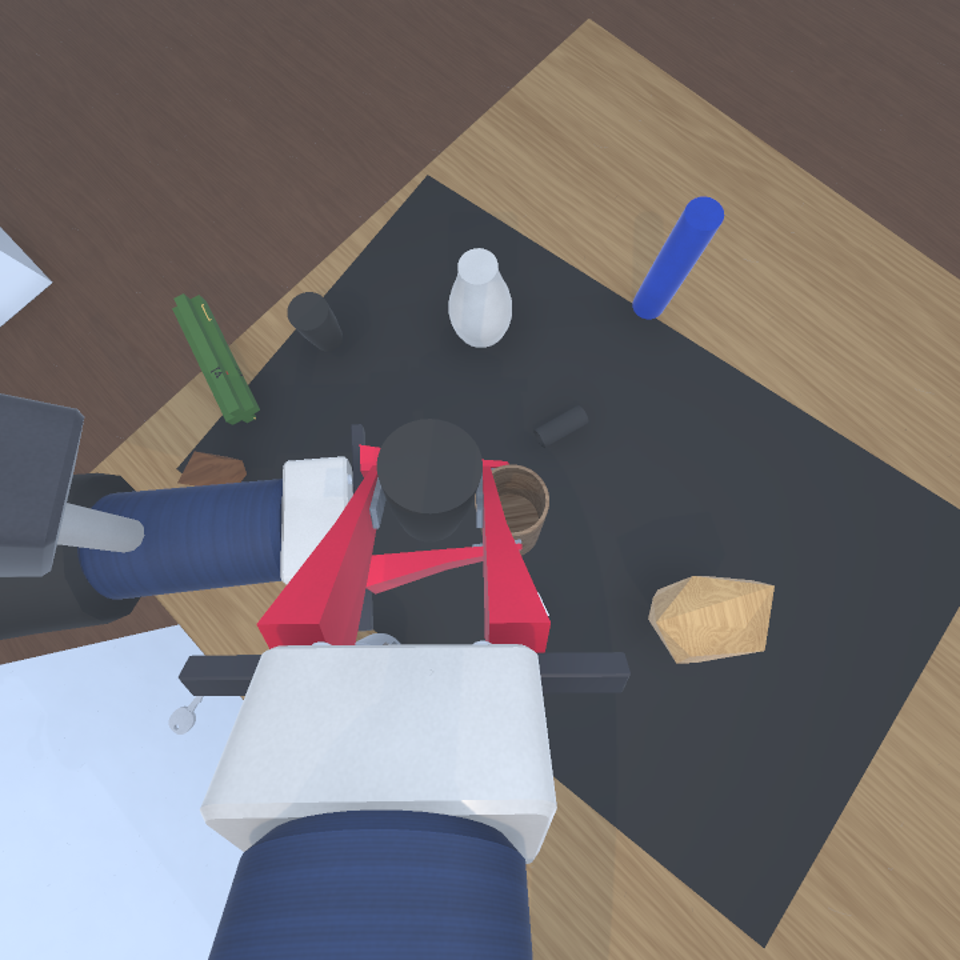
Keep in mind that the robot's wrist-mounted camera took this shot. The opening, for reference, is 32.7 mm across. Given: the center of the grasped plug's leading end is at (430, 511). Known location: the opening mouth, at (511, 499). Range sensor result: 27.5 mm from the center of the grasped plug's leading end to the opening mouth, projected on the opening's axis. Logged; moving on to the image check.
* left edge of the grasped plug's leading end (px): (398, 510)
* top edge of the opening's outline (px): (511, 467)
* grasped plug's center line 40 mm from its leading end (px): (430, 470)
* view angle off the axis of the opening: 16.2°
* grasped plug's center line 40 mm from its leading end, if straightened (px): (410, 480)
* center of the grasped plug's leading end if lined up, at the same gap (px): (512, 481)
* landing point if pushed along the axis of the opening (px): (439, 525)
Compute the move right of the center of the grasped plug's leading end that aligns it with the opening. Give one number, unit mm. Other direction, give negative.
34.7
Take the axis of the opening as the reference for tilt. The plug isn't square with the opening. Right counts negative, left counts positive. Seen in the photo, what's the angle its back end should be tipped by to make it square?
9.1°
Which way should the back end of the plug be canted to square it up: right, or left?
It should be canted left.
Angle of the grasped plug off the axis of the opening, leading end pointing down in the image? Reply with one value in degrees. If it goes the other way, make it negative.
5.4
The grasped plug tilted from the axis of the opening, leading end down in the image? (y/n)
yes
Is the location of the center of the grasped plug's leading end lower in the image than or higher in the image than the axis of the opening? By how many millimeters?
lower, 12.7 mm
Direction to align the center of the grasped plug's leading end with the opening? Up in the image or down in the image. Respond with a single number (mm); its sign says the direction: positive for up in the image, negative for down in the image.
12.7
